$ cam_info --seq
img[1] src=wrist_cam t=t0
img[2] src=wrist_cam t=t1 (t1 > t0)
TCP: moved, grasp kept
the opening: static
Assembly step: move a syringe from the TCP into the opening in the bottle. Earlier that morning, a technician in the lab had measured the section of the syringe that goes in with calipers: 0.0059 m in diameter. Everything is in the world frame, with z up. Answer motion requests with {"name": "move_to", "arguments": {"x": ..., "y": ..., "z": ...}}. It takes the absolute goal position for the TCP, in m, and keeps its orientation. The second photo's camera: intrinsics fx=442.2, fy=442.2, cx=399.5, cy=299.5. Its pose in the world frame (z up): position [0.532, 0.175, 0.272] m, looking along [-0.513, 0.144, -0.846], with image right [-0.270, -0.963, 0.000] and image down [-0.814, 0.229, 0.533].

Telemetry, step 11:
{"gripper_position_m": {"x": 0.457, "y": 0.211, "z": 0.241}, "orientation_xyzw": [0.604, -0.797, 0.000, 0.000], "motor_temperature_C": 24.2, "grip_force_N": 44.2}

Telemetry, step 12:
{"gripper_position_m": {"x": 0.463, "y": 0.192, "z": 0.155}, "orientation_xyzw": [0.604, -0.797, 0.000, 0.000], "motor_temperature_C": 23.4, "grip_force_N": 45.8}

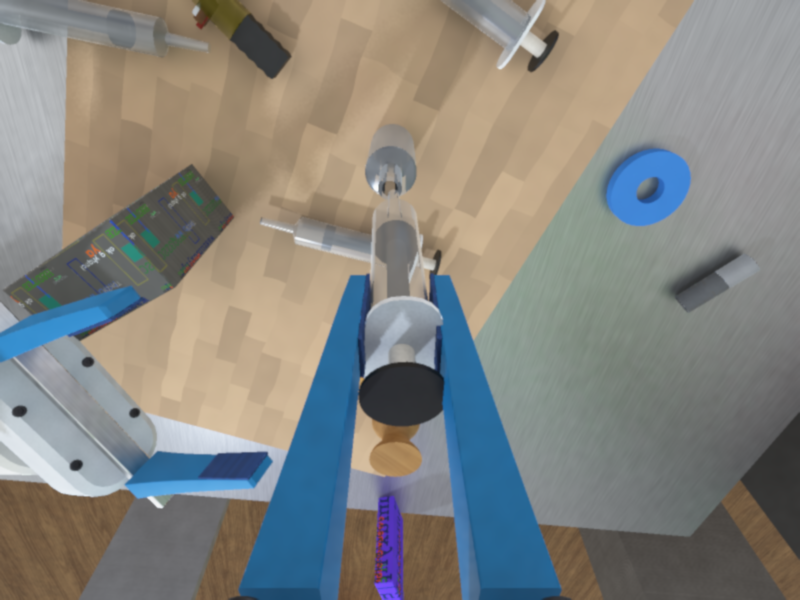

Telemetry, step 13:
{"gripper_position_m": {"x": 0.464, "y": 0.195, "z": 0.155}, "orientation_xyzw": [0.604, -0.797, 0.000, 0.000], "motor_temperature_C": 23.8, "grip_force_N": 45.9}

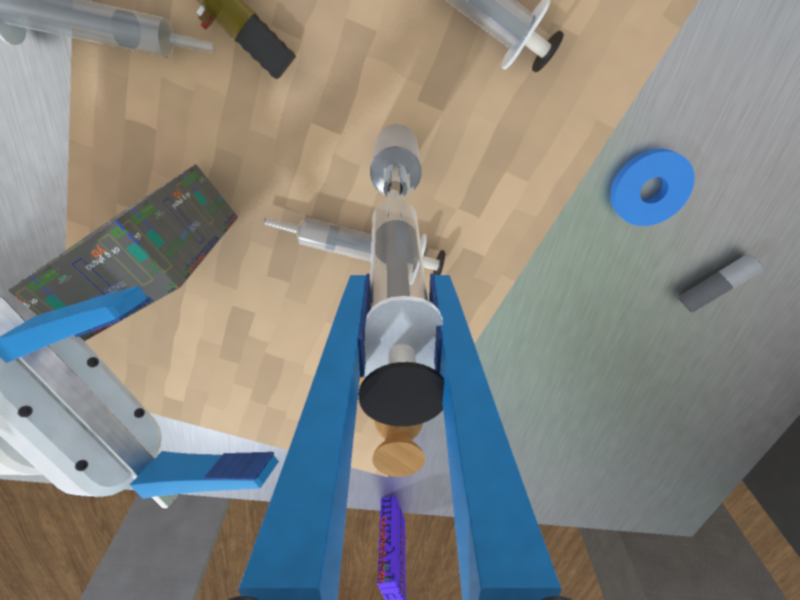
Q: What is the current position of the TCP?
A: {"x": 0.464, "y": 0.195, "z": 0.155}
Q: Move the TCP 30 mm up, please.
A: {"name": "move_to", "arguments": {"x": 0.464, "y": 0.195, "z": 0.185}}
